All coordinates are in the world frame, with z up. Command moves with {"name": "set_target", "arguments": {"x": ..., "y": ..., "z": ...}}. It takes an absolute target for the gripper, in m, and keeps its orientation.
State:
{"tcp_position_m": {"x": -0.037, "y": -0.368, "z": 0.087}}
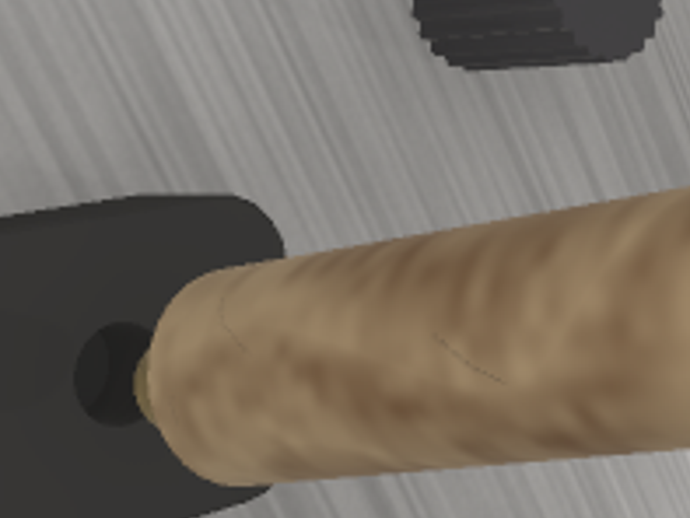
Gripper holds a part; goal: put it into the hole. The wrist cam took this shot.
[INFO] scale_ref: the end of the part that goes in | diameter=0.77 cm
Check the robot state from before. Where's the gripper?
{"x": -0.037, "y": -0.368, "z": 0.087}
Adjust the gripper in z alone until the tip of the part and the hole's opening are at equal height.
{"name": "set_target", "arguments": {"x": -0.037, "y": -0.368, "z": 0.082}}
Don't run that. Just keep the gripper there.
{"name": "set_target", "arguments": {"x": -0.037, "y": -0.368, "z": 0.087}}
